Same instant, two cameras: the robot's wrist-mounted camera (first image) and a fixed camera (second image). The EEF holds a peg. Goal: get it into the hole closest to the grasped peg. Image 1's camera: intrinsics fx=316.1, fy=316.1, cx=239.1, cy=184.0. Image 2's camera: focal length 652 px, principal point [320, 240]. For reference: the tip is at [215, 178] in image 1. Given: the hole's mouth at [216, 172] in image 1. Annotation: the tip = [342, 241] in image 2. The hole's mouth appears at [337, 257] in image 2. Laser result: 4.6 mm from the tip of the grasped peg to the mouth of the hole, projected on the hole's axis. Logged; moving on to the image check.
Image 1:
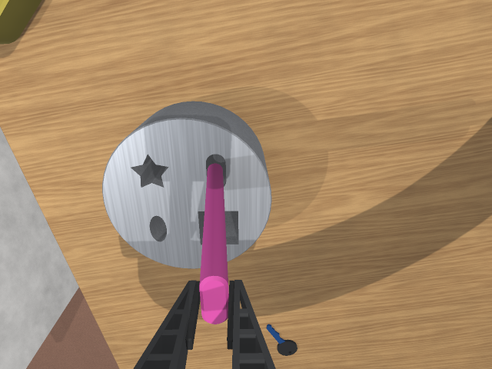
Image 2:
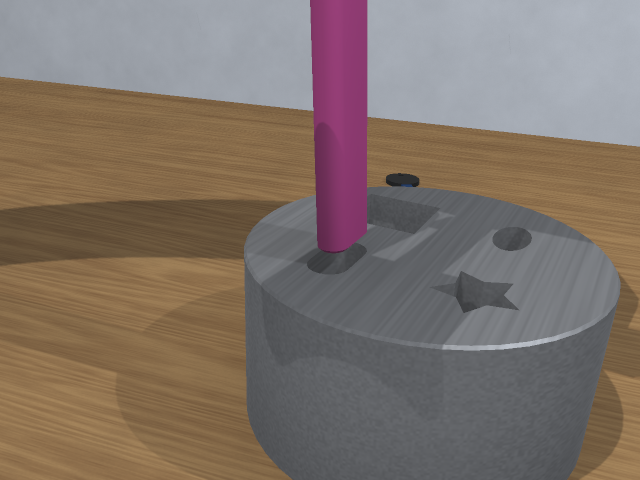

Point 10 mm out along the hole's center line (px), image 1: [215, 177]
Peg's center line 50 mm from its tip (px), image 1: [215, 215]
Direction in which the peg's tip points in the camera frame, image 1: [-0.07, -0.42, 0.91]
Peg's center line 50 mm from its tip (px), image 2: [340, 83]
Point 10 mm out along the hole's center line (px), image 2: [338, 228]
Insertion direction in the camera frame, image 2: [-0.03, 0.91, 0.41]
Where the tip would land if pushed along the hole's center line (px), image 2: [342, 253]
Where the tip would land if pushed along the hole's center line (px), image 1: [216, 176]
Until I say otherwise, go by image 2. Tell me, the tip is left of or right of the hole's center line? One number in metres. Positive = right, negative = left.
0.0015
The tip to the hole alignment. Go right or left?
Left
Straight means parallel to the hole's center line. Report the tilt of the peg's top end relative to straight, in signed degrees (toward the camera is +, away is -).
-2°
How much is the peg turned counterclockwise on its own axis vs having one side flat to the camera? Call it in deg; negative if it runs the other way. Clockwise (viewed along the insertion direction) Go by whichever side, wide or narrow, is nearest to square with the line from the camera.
-26
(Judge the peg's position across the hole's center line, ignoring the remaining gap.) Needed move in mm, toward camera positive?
2.5 mm
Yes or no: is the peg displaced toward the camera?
No
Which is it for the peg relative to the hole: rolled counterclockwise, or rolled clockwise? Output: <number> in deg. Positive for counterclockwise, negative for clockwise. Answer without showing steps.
0
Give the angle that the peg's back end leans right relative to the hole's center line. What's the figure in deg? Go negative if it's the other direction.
-3
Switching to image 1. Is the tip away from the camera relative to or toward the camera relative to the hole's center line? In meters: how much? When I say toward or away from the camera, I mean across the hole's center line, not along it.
Away, 0.0029 m
